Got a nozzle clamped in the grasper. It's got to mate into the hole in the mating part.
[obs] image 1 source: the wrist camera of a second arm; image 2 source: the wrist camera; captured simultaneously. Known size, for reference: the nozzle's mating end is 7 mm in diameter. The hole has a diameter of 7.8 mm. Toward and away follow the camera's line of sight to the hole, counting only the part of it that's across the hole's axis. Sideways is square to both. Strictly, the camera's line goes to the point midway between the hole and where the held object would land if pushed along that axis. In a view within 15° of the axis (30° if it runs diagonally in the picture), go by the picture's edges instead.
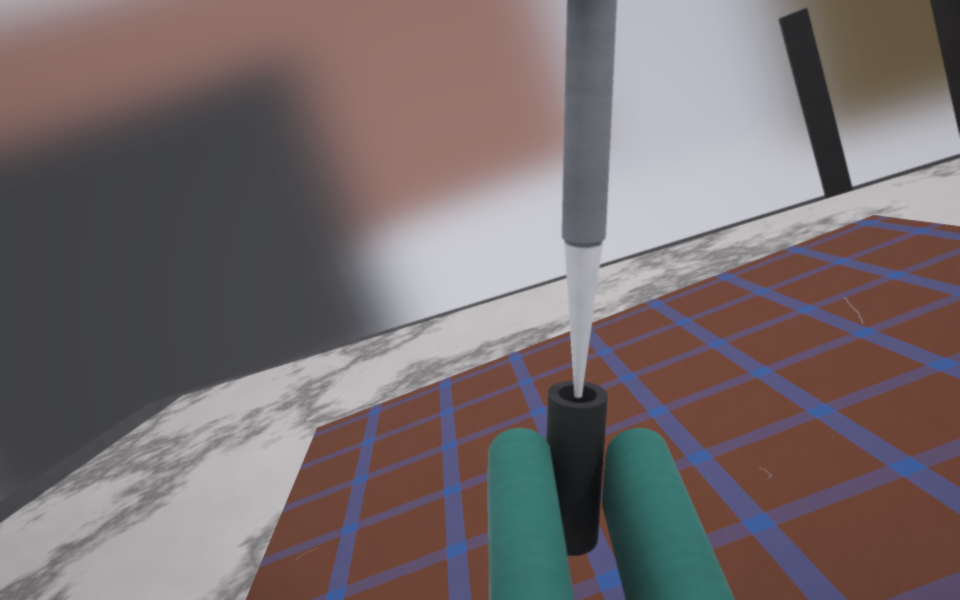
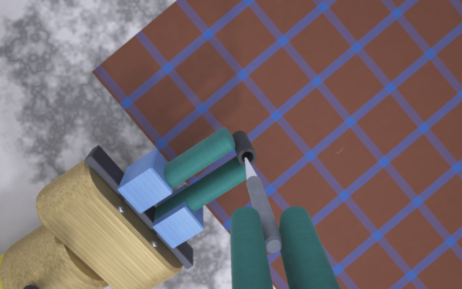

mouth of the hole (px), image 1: (577, 393)
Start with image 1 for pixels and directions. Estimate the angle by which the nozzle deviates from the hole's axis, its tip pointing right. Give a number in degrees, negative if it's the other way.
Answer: 1
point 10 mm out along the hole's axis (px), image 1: (580, 347)
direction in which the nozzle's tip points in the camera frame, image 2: [-0.09, -0.36, 0.93]
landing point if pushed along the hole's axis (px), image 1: (578, 396)
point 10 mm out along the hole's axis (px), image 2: (250, 163)
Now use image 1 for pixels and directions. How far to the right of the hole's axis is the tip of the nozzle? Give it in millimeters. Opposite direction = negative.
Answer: 0.1
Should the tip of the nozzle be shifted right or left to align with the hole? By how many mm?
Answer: 0.1 mm left
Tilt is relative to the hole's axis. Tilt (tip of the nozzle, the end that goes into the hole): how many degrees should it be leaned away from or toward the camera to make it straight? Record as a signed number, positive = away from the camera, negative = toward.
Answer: -2°
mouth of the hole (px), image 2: (247, 157)
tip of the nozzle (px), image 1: (578, 395)
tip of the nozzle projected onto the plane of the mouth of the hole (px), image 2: (245, 158)
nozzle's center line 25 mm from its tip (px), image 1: (582, 276)
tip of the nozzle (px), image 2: (245, 158)
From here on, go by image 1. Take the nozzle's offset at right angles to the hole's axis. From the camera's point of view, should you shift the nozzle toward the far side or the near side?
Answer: The far side
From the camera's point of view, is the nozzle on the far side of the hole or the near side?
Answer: The near side
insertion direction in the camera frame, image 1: [0.00, 0.94, 0.34]
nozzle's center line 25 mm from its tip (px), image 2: (251, 176)
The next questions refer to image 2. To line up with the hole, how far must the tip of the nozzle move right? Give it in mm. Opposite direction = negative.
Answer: 1.3
